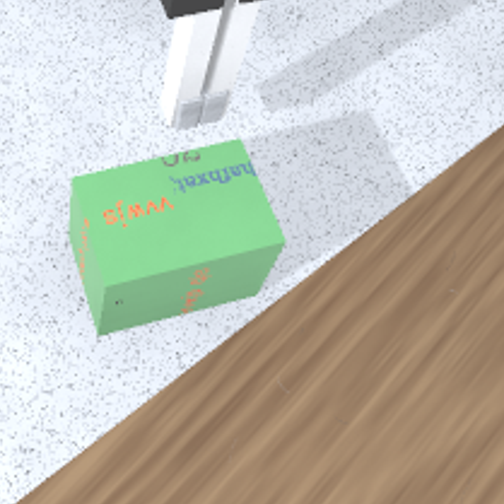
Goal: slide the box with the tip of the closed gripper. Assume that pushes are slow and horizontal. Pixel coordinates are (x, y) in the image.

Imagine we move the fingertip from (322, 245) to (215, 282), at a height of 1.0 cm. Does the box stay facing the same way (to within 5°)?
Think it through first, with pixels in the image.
In the image, it goes mostly left.
The center of mass is at (168, 239). Projected to the push's height, it's at (163, 256).
The push's line passes below the center of mass.
Pushing left, below the center of mass, turns it clockwise.
Answer: No
